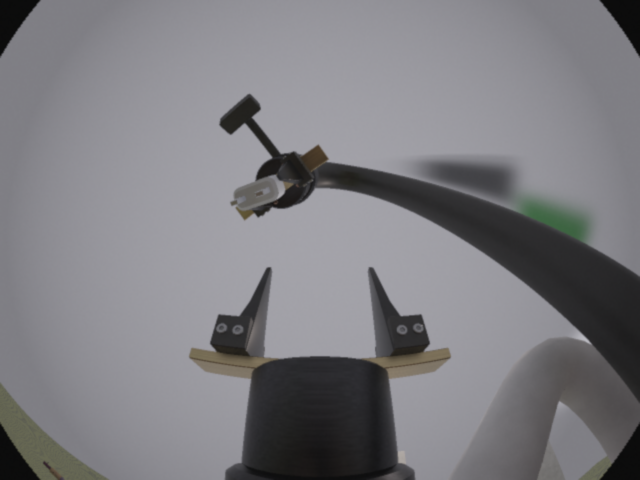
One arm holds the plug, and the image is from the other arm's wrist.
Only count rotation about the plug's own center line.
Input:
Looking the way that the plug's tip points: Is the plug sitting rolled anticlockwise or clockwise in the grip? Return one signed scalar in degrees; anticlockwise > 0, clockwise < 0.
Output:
+18
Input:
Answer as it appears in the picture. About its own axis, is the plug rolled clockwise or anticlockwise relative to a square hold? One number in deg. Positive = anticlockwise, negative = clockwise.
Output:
-18
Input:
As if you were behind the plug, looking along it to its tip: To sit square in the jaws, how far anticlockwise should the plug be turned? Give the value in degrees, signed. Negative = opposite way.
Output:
-18
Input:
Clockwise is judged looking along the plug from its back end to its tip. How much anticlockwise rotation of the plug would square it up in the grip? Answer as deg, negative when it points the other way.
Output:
-18
